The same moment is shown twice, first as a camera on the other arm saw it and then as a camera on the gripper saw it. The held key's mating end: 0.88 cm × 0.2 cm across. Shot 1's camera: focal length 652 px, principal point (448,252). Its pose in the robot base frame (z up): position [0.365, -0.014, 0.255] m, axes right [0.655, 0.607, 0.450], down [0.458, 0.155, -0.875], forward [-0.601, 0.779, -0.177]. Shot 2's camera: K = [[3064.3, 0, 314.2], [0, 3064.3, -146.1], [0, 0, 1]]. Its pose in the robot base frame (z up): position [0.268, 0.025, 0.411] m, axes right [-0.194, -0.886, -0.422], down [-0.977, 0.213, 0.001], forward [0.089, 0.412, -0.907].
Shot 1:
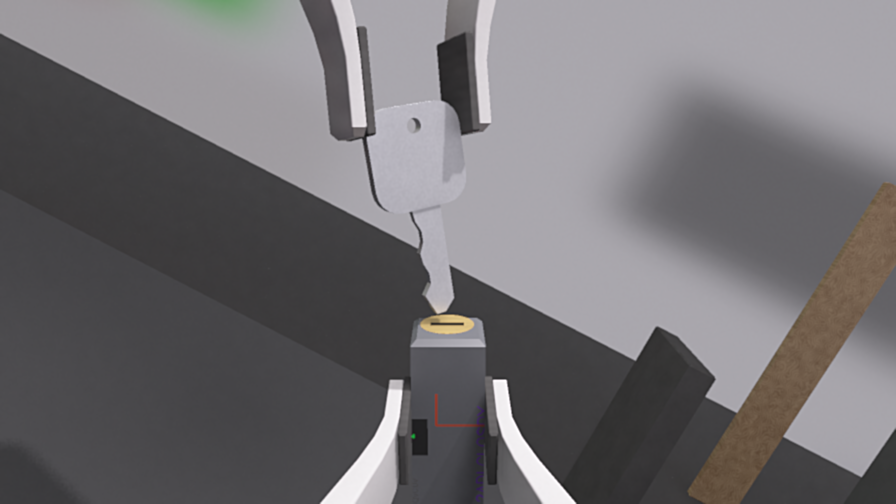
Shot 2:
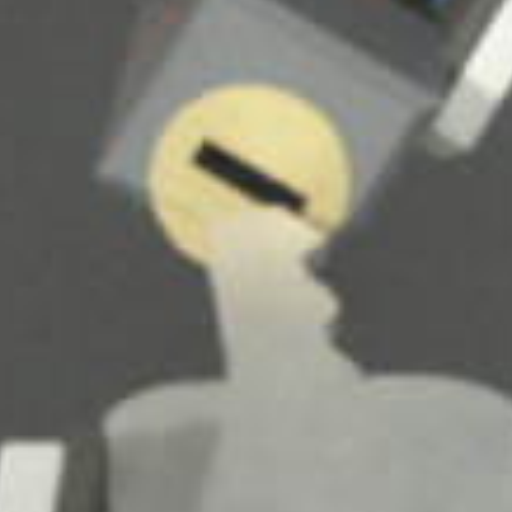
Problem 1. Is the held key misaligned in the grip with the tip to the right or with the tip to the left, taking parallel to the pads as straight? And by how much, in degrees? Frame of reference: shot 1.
right, 7 degrees

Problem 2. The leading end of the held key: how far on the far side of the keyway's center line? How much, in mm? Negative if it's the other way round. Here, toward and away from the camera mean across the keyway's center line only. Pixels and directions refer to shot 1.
1

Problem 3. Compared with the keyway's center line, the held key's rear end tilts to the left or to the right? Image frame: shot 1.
left

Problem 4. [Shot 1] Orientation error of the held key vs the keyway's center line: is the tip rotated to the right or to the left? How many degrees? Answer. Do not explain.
right, 8 degrees

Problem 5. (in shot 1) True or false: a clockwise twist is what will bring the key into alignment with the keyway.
True

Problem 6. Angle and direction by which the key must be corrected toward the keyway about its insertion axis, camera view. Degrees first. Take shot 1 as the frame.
30° clockwise

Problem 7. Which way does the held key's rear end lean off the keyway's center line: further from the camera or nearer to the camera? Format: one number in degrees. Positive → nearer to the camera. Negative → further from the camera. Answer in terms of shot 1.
1

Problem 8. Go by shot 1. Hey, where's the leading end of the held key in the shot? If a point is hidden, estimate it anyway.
(440,311)

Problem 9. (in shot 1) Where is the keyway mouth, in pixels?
(447,324)

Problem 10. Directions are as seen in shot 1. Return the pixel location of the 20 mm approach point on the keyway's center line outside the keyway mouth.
(447,253)

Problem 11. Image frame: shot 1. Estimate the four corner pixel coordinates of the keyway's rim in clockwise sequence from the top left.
(430,322), (463,322), (464,325), (430,325)

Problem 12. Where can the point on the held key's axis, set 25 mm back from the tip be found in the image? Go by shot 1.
(426,223)

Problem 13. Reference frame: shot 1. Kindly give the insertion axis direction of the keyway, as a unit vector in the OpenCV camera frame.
[0.00, 0.97, 0.24]

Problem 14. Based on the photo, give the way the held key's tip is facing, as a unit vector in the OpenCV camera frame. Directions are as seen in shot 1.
[0.14, 0.96, 0.25]

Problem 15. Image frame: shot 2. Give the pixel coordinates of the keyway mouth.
(249,180)

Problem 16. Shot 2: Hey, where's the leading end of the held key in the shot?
(262,220)

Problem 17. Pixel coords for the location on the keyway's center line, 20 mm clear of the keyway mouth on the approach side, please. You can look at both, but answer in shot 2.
(238,274)

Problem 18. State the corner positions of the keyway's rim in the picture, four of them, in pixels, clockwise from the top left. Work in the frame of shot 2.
(204,136), (311,198), (293,224), (187,163)

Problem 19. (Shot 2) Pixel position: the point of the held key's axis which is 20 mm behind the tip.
(290,337)

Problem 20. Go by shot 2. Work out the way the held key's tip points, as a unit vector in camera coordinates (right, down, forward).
[-0.11, -0.28, 0.95]

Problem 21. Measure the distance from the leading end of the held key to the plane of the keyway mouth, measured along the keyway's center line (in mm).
3 mm

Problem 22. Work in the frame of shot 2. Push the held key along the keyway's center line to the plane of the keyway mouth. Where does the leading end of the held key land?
(264,206)

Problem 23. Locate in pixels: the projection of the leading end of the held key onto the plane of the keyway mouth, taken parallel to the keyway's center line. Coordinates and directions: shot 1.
(440,322)

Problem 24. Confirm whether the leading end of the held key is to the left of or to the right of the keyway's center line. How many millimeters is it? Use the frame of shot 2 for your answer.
right, 1 mm

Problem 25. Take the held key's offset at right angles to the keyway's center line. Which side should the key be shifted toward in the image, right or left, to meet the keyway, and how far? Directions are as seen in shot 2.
Left, 1 mm
